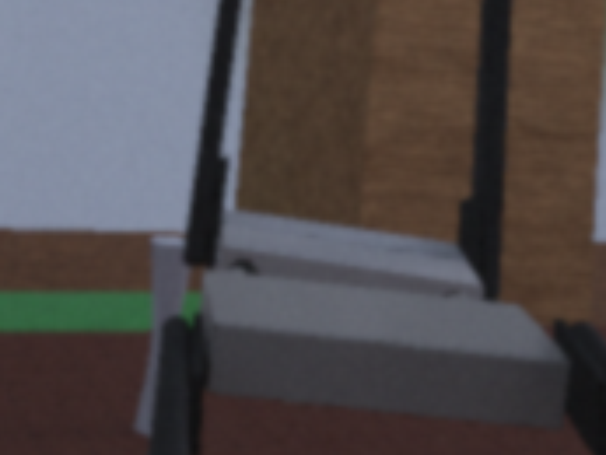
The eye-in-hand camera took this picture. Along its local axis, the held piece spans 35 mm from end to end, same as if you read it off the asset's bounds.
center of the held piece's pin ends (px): (345, 293)
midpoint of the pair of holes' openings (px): (349, 290)
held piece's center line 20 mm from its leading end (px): (369, 337)
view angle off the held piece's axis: 21.2°
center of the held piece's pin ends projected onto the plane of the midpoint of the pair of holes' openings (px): (338, 271)
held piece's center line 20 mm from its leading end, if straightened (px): (361, 342)
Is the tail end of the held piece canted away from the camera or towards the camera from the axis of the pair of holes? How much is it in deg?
0.7° towards
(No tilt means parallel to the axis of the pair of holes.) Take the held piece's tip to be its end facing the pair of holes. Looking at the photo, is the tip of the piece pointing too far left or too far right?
It's pointing too far left.
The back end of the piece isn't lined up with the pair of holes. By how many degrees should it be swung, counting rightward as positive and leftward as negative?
-3.9°
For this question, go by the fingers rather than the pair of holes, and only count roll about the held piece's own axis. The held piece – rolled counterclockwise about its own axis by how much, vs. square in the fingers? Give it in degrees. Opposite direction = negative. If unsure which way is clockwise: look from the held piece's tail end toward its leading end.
-6.7
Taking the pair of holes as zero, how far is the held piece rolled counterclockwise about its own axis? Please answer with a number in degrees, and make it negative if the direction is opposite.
1.2
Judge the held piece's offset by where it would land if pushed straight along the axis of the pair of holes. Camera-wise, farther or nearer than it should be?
Nearer
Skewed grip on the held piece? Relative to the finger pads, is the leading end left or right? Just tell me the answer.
left
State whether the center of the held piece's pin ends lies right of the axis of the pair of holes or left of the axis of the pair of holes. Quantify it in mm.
0.7 mm left
